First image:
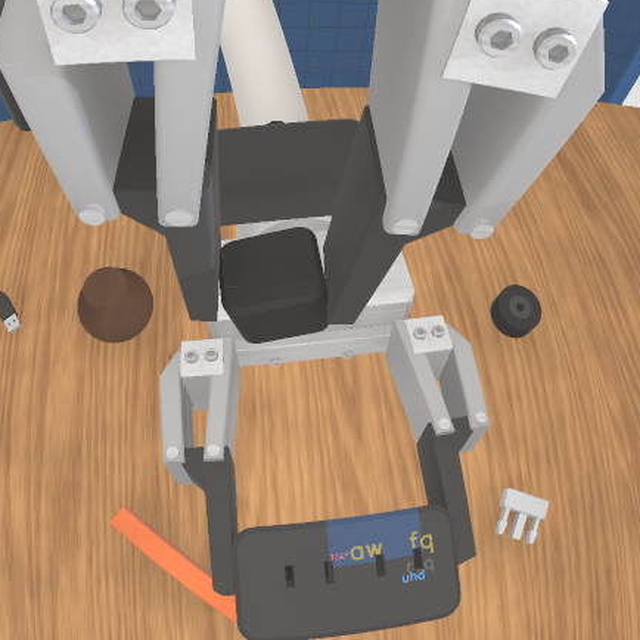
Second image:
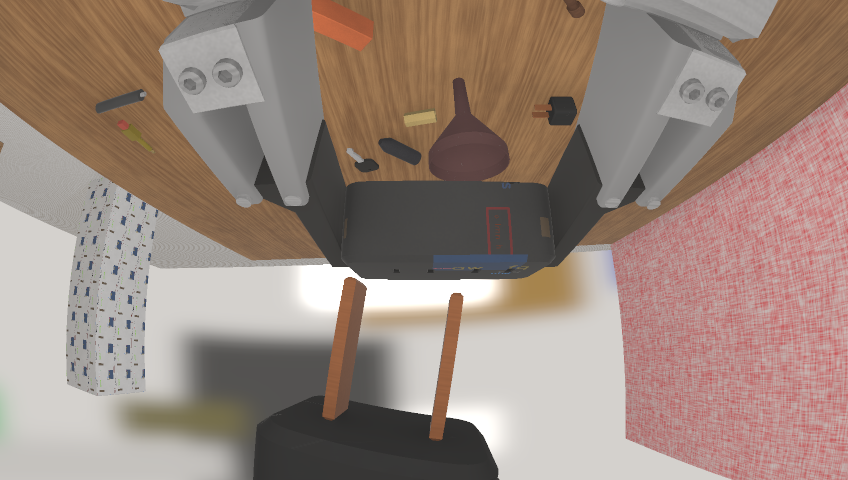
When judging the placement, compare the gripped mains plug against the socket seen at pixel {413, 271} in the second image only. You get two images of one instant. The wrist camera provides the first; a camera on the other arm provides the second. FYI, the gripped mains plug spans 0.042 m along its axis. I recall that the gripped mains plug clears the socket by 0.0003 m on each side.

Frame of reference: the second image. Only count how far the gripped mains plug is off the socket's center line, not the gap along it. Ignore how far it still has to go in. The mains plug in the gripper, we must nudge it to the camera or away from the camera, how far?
Away from the camera, 80.6 mm.
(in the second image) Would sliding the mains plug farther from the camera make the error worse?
No
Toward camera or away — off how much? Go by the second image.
80.6 mm toward the camera.
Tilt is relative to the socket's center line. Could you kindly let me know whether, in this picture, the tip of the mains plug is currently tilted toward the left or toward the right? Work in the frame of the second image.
The tip is tilted toward the right.
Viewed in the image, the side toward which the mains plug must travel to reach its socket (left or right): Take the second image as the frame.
Right
